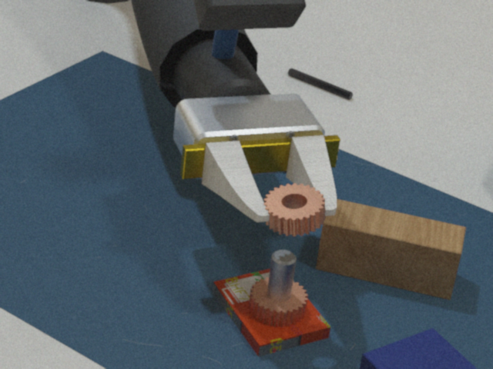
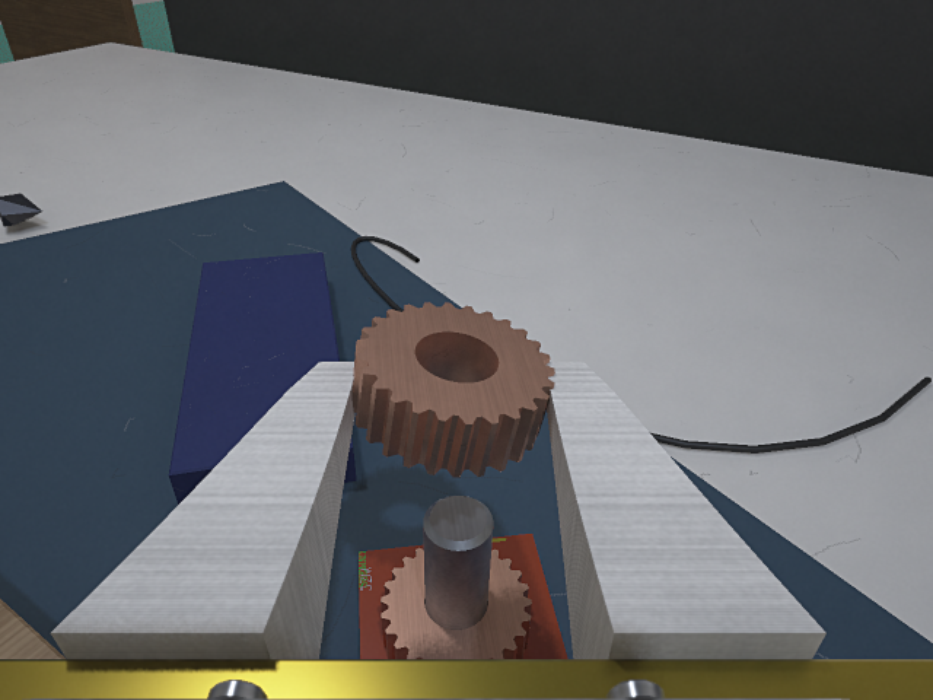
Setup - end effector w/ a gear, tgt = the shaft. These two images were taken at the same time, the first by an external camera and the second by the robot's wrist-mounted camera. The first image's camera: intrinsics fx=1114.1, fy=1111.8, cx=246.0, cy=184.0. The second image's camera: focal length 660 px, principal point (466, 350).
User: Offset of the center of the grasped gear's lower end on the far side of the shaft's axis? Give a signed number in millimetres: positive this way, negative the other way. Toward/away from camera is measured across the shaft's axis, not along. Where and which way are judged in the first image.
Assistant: -0.5
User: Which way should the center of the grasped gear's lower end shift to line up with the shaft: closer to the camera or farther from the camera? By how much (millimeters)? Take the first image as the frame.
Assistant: Farther, 0.5 mm
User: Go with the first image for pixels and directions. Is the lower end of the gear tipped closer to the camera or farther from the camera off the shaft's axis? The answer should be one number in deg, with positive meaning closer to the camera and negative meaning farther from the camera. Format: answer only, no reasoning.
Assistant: -4
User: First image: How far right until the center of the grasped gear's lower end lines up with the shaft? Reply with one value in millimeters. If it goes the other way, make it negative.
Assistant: -2.9
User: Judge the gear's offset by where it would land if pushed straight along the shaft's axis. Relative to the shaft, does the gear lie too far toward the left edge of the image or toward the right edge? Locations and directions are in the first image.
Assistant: It lies too far toward the right edge.
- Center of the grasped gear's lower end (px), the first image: (294, 217)
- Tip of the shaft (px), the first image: (284, 255)
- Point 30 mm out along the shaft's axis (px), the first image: (290, 210)
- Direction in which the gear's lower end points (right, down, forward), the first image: [0.05, 0.81, 0.58]
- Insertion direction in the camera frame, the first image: [-0.09, 0.84, 0.54]
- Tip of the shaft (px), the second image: (458, 517)
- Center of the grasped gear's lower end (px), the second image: (446, 407)
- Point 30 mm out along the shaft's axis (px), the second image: (461, 396)
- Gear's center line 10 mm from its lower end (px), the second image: (456, 360)
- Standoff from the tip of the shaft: 26.2 mm
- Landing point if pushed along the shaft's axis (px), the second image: (445, 510)
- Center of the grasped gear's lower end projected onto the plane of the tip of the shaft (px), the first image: (289, 257)
